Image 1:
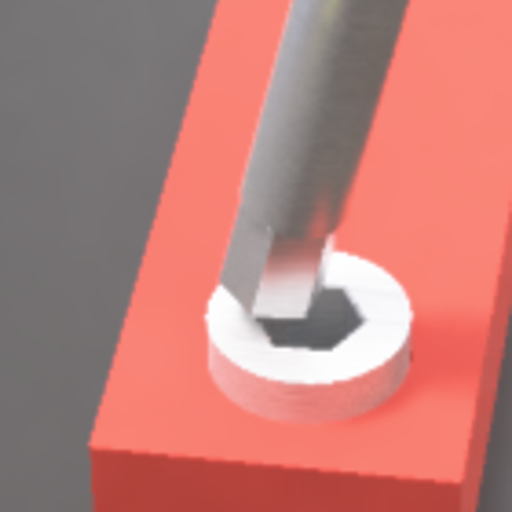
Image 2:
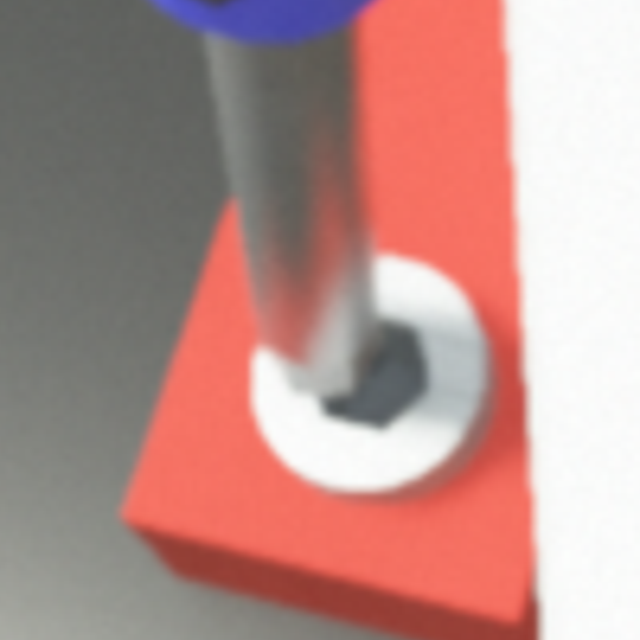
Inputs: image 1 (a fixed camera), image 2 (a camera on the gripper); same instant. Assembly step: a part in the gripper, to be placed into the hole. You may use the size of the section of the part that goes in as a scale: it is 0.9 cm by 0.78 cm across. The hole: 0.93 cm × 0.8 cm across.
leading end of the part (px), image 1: [269, 288]
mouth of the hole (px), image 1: [309, 315]
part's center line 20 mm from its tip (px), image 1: [320, 109]
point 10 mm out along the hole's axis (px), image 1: [308, 222]
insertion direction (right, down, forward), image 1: [-0.02, 0.79, 0.61]
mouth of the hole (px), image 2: [369, 371]
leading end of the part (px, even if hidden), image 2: [320, 343]
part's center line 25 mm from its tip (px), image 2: [309, 240]
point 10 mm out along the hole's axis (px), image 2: [336, 323]
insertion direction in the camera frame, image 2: [0.23, 0.51, 0.83]
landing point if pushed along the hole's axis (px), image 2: [327, 352]
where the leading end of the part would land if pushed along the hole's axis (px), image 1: [269, 306]
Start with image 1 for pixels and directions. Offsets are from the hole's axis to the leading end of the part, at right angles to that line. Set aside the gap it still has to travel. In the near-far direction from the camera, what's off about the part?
It's too far from the camera.
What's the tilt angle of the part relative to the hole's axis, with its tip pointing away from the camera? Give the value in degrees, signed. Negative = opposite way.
3
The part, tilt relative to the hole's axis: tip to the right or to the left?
left
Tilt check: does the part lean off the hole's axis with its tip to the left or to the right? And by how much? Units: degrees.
12° left
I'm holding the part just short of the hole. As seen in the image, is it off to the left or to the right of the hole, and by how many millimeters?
To the left, 3.3 mm
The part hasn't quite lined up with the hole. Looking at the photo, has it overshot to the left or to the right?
It has overshot to the left.
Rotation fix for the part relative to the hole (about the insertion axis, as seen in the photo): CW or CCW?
CW
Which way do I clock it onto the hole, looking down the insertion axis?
Clockwise
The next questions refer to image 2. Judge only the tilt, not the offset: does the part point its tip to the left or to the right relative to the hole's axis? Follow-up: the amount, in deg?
12° left
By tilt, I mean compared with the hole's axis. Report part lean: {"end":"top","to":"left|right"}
{"end":"top","to":"right"}
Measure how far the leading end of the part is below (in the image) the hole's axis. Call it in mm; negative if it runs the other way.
-1.7
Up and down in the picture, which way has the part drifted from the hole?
Up
